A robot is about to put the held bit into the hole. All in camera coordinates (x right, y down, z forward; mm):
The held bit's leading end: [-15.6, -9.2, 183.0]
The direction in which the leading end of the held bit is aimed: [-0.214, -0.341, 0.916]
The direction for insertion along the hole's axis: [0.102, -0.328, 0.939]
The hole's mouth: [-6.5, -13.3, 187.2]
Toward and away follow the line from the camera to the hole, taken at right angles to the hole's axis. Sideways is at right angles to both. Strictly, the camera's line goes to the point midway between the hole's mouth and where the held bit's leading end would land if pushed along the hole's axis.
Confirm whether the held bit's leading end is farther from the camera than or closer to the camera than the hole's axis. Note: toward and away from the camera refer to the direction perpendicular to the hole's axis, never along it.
farther

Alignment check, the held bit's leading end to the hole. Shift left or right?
right

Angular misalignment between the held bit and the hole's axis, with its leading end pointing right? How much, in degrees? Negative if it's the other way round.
-16
